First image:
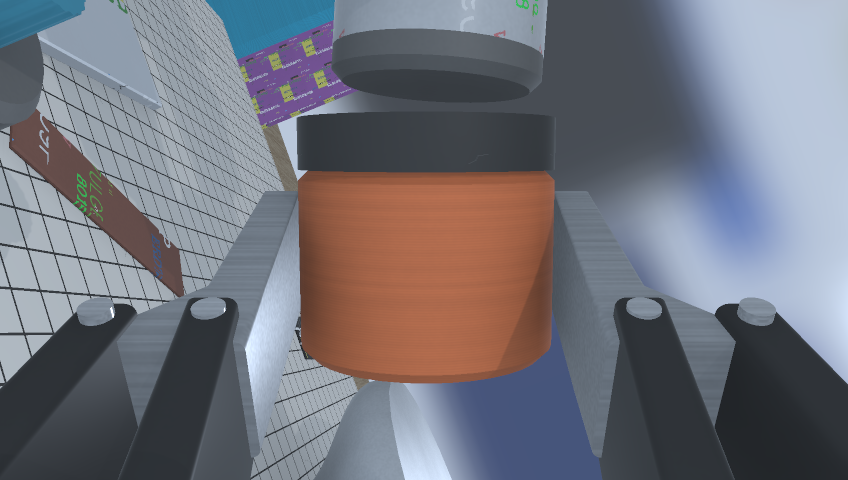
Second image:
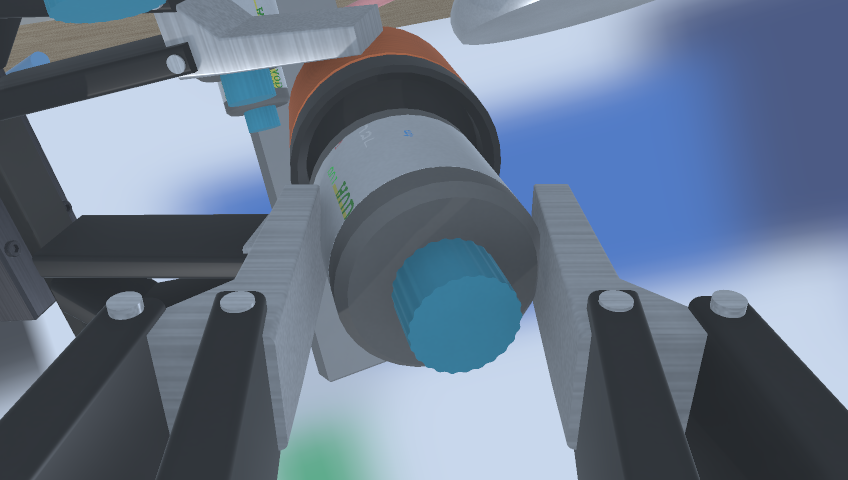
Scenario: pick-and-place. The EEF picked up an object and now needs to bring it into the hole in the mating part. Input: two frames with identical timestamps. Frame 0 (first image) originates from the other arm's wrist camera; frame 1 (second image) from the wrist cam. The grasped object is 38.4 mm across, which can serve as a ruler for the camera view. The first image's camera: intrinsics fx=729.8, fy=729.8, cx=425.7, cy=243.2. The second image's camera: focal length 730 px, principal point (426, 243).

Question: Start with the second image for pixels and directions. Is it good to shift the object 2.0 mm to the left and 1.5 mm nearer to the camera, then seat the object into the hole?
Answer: No. That move goes the wrong way. Swing the object's back end 3.9° to the left and 4.0° nearer to the camera, pivoting on its leading end. Move the object 2.0 mm to the right and 1.5 mm nearer to the camera. Then slide it straight in.
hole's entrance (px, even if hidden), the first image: (426, 118)
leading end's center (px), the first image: (435, 87)
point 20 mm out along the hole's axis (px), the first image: (426, 8)
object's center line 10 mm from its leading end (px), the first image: (439, 32)
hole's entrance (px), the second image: (398, 170)
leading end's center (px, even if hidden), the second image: (394, 189)
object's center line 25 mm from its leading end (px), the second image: (423, 244)
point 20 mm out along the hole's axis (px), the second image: (411, 207)
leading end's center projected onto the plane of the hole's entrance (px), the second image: (391, 179)
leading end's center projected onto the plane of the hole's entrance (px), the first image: (435, 118)
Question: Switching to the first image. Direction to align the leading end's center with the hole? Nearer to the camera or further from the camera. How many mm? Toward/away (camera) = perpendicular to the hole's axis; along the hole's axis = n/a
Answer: further, 1.9 mm
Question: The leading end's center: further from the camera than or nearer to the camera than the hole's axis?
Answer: nearer
